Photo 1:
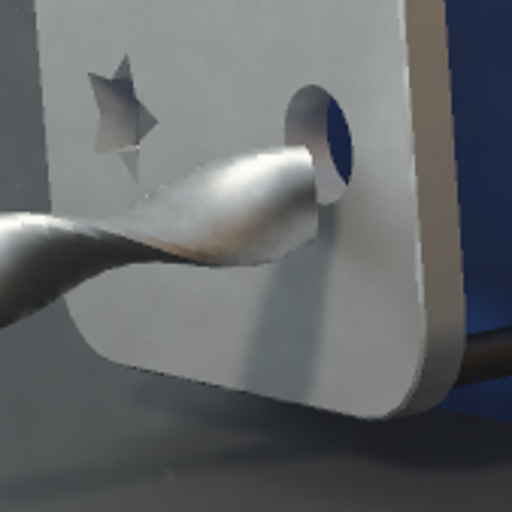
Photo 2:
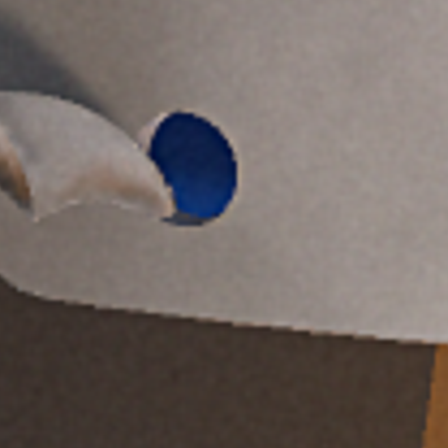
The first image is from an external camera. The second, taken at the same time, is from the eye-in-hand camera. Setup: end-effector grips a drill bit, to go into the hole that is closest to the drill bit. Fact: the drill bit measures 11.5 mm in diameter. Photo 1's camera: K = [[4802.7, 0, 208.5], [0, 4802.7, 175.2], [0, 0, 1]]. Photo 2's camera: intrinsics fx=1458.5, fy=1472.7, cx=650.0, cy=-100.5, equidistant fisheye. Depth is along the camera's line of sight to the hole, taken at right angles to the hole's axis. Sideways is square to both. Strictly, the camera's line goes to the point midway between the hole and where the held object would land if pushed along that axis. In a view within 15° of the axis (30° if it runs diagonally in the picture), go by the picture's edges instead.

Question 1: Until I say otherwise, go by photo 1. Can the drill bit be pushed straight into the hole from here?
No. Tilt the drill bit's tail end 4 degrees up in the image and 18 degrees closer to the camera, pivoting on its leading end. Shift the drill bit 5 mm up in the image and 1 mm farther from the camera. Then push it straight in.
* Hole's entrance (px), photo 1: (318, 144)
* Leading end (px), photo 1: (308, 194)
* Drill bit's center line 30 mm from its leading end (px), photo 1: (23, 264)
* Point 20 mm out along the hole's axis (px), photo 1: (150, 173)
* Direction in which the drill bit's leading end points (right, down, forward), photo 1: [0.94, -0.23, 0.25]
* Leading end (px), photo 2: (133, 182)
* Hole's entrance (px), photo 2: (183, 169)
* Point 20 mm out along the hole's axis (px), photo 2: (107, 207)
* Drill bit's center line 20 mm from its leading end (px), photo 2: (33, 155)
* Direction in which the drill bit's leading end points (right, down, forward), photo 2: [0.14, 0.29, 0.94]
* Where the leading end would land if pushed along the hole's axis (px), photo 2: (142, 178)
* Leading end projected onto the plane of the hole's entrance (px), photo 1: (329, 190)
